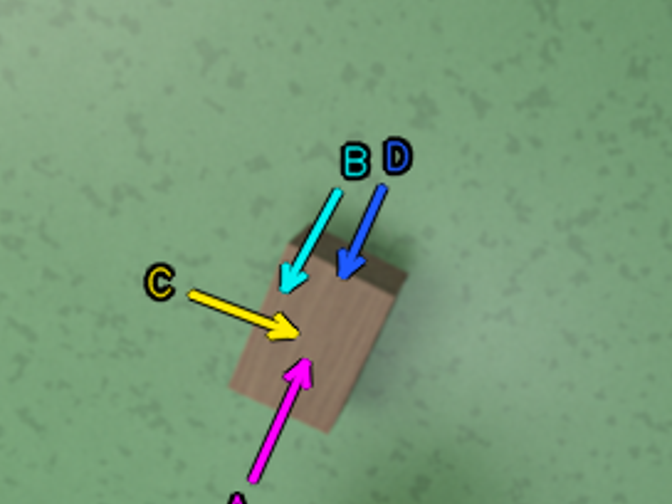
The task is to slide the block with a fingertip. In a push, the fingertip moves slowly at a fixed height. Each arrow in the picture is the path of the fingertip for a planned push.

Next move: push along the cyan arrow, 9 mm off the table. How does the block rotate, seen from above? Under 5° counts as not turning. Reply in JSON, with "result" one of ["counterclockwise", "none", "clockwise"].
{"result": "counterclockwise"}
